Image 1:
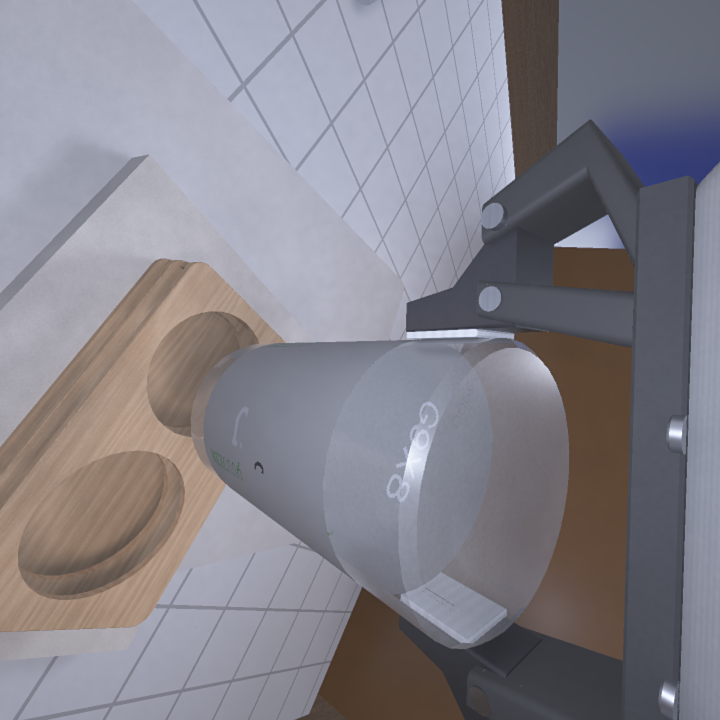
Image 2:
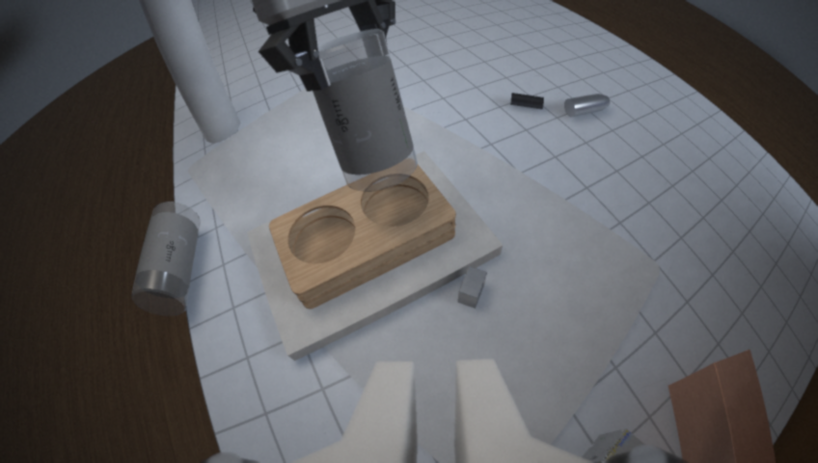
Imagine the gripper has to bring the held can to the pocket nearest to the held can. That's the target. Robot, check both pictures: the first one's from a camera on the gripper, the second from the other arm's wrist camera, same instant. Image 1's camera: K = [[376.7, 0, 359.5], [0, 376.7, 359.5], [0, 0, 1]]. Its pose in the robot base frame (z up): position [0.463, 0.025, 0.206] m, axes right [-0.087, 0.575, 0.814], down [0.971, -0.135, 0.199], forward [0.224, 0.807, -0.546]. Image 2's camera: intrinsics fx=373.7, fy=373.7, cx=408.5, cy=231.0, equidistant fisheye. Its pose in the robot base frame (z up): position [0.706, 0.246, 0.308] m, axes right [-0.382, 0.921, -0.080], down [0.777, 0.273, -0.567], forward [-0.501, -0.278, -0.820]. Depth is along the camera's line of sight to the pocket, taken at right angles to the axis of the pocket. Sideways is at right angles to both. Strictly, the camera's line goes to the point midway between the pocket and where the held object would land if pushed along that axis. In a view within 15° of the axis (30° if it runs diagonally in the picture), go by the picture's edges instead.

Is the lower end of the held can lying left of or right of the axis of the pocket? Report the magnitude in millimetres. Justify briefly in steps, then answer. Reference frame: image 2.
Leading end at (381, 172), pocket at (394, 198)
Gap along the axis ≈ 41.2 mm
Pushed straight in, it lands at (388, 203)
Its miss has a component of 7.3 px left
Scale that way ≈ 1.1 px/mm
Offset = 7.3 / 1.1 = 6.6 mm
Final answer: 6.6 mm left
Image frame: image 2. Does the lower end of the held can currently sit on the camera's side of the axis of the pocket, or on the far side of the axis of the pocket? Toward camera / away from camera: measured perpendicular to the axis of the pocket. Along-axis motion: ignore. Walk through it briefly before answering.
Image 2: leading end at (381, 172), pocket at (394, 198)
Image 1: leading end at (264, 414), pocket at (212, 375)
Let g be the gap along the axis, d the offset away from image 2's camera, and s the offset to the right in image 2
s ≈ -6.6 mm
In image 2 it looks 23.0 mm out along the axis: 0.65 g + 0.76 d + 0.01 s = 23.0
In image 1 it looks 25.5 mm out along the axis: 0.6 g - 0.69 d + 0.4 s = 25.5
Solving: g = 41.2 mm, d = -4.9 mm
Final answer: camera's side
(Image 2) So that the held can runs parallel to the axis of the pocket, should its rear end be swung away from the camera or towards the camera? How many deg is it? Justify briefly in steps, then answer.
If it were straight, the held can would be seen about 45° from end-on
It's seen about 63° from end-on
Its rear end leans 63 - 45 = 18° away from the camera, so its leading end points towards the camera
Final answer: 18 degrees towards
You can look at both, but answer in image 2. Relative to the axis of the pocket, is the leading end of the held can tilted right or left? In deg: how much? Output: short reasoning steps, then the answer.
Leading end at (381, 172)
50 mm back along its center line: (364, 116)
If it were straight, that would be at (372, 125)
The difference has a component of 7.1 px left
At about 1.35 px/mm, that's 7.1 / 1.35 = 5.3 mm
Its rear end leans asin(5.3 / 50) = 6° that way, so its leading end points right
Final answer: 6 degrees right
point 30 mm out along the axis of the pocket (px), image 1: (252, 390)
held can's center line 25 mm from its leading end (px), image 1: (293, 423)
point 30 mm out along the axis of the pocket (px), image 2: (390, 176)
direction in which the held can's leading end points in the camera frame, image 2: [0.23, 0.77, 0.60]
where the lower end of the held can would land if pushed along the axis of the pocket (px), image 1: (207, 391)
